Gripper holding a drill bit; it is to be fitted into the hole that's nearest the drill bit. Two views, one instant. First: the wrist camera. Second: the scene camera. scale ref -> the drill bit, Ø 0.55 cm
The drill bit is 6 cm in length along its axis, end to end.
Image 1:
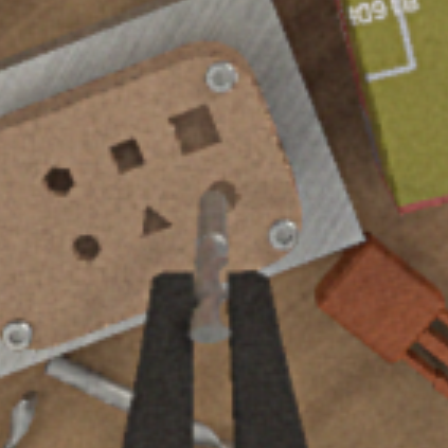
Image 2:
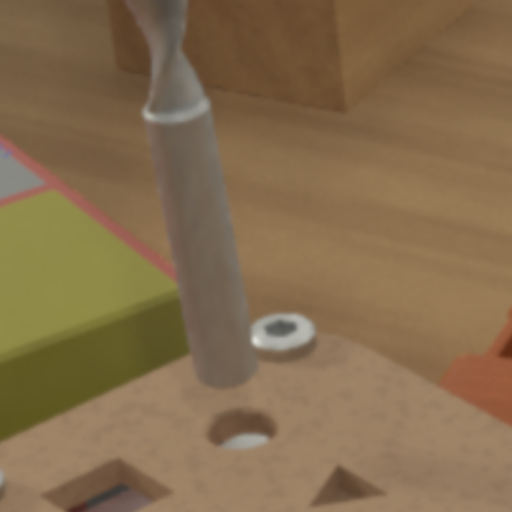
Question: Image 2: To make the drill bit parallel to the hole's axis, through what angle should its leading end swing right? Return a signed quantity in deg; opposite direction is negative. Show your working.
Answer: Leading end at (227, 375)
30 mm back along its center line: (169, 70)
If it were straight, that would be at (186, 67)
The difference has a component of 16.9 px left
At about 12.37 px/mm, that's 16.9 / 12.37 = 1.4 mm
Its rear end leans asin(1.4 / 30) = 3° that way, so its leading end points right
Final answer: -3

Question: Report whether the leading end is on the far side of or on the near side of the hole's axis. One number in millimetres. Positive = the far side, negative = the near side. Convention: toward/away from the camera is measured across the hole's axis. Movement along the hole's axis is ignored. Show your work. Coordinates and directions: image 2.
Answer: Image 2: leading end at (227, 375), hole at (242, 427)
Image 1: leading end at (212, 203), hole at (221, 196)
Let g be the gap along the axis, d the offset away from image 2's camera, and s the offset to the right in image 2
s ≈ -0.6 mm
In image 2 it looks 4.7 mm out along the axis: 0.85 g + 0.53 d = 4.7
In image 1 it looks -1.7 mm across the axis (right is positive): 0.98 d - 0.21 s = -1.7
Solving: g = 6.7 mm, d = -1.9 mm
Final answer: -1.9
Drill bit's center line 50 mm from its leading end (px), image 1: (210, 304)
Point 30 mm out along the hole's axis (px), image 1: (222, 255)
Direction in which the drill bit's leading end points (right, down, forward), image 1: [0.01, -0.05, 1.00]
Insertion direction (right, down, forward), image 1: [0.01, -0.10, 0.99]
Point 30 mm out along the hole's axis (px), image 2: (201, 128)
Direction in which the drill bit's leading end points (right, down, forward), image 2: [0.04, 0.83, 0.56]
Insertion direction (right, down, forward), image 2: [0.00, 0.84, 0.55]
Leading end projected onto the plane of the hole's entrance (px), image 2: (236, 439)
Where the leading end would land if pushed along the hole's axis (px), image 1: (213, 191)
